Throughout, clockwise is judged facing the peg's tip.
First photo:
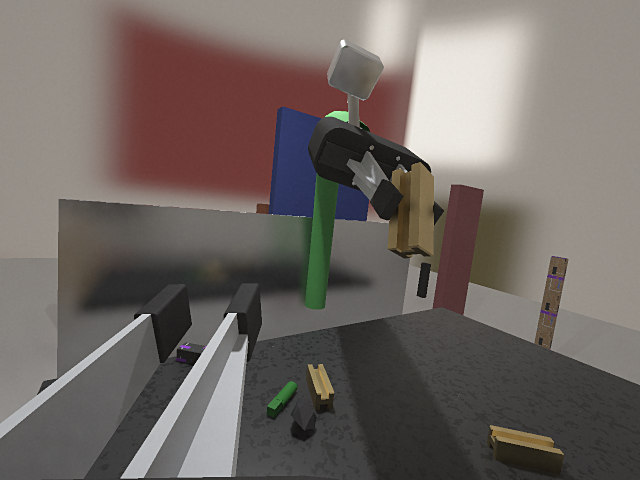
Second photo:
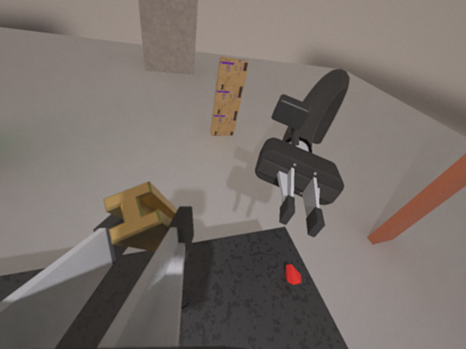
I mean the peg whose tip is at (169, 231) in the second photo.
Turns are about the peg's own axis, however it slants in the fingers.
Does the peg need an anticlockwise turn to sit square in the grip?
yes
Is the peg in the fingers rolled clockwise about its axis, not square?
yes
